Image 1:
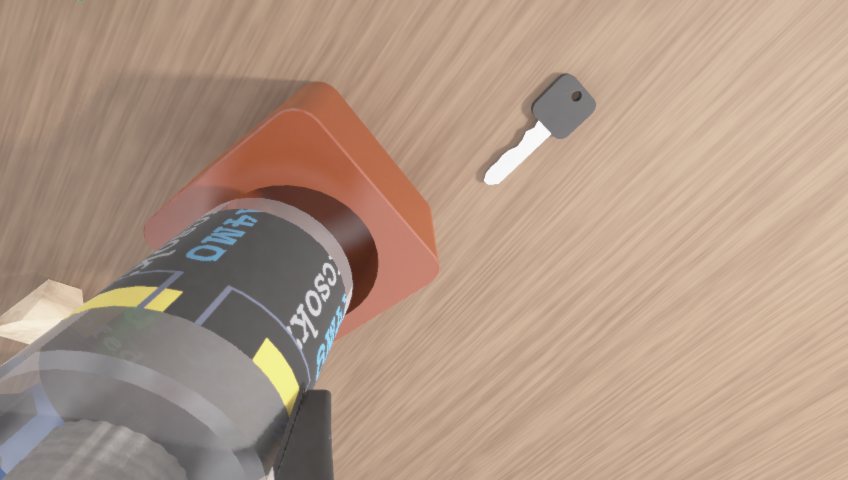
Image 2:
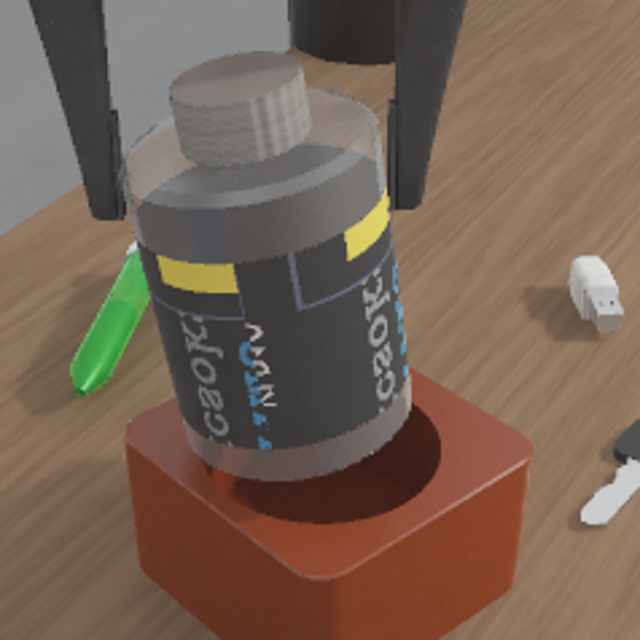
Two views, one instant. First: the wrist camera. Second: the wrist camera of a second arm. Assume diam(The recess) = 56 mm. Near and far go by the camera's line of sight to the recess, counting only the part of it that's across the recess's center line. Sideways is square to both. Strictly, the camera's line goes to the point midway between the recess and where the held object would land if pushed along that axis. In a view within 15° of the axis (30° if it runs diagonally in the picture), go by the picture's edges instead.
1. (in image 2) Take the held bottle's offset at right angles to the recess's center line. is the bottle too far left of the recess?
yes
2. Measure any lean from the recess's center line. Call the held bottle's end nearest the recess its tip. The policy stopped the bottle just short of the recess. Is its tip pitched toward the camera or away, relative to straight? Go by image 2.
Its tip is pitched toward the camera.
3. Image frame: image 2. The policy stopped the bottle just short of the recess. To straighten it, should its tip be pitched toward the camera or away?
Its tip should be pitched away from the camera.
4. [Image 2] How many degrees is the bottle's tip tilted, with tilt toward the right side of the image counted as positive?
9°
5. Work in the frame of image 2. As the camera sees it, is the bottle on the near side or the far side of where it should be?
the far side
